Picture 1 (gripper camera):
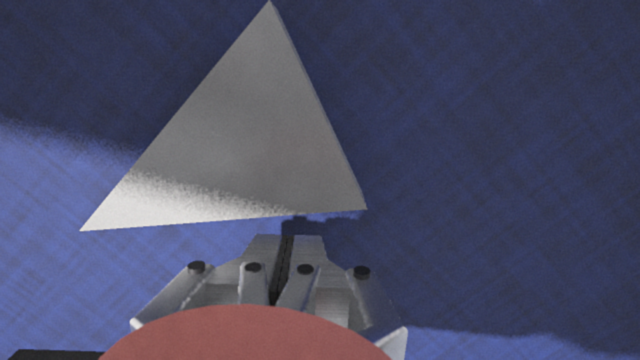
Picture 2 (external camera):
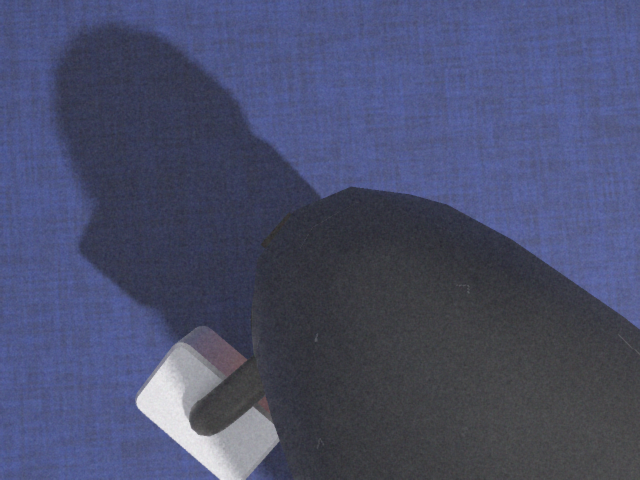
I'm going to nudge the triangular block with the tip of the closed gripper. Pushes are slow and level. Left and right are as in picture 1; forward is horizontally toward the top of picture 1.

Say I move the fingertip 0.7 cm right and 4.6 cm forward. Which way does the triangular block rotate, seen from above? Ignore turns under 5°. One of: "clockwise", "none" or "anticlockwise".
anticlockwise
